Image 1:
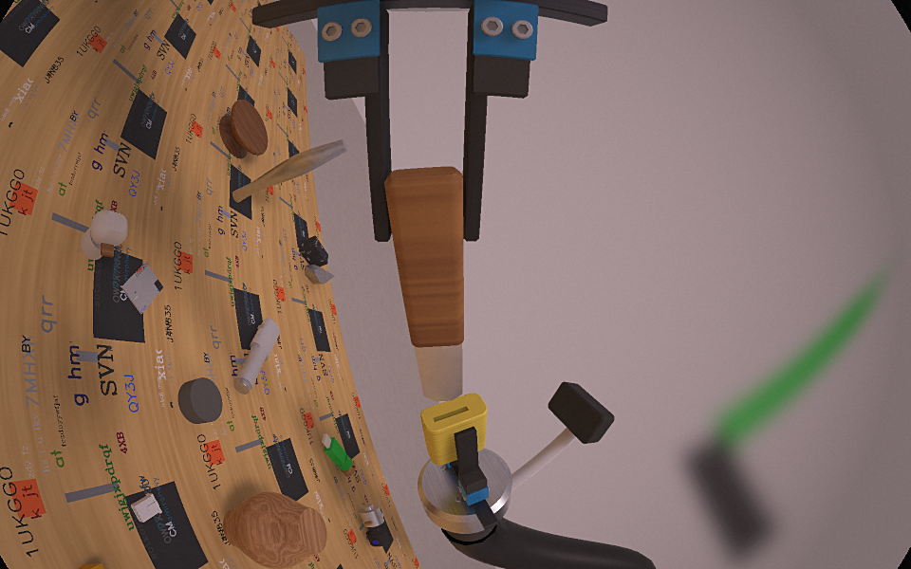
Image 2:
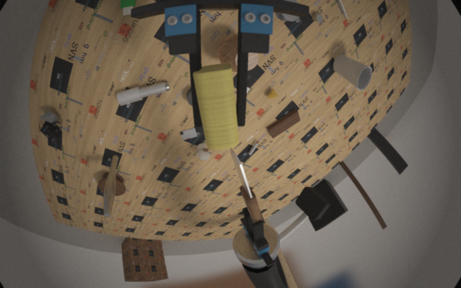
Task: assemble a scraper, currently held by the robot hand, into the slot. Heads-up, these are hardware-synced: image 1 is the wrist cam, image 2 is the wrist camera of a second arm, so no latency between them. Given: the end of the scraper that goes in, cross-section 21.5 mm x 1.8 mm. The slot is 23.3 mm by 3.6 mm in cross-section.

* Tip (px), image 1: [443, 400]
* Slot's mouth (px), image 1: [450, 414]
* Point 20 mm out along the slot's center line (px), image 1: [449, 394]
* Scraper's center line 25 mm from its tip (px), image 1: [441, 377]
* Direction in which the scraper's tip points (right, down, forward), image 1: [0.03, 0.74, 0.67]
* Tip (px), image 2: [232, 150]
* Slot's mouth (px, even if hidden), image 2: [224, 130]
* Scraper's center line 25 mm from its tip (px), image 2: [240, 171]
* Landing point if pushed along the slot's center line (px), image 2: [230, 127]
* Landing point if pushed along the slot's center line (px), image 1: [445, 421]

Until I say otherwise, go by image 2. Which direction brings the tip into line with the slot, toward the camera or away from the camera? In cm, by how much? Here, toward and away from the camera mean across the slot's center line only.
Toward, 0.5 cm

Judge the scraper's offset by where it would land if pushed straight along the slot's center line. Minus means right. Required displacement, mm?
4 mm

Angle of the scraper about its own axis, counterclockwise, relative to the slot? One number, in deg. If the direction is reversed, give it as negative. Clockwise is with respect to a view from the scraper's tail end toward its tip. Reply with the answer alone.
-20

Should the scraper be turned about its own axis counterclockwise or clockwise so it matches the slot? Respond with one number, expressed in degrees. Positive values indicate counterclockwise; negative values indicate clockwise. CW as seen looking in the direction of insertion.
+20

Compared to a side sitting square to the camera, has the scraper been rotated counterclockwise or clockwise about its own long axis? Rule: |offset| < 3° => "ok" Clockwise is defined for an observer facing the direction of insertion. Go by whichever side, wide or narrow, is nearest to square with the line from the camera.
Clockwise

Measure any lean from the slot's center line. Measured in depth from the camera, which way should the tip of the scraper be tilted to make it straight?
Away from the camera

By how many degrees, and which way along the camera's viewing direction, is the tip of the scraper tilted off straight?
3° toward the camera

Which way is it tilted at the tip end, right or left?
left

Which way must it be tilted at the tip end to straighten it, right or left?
right
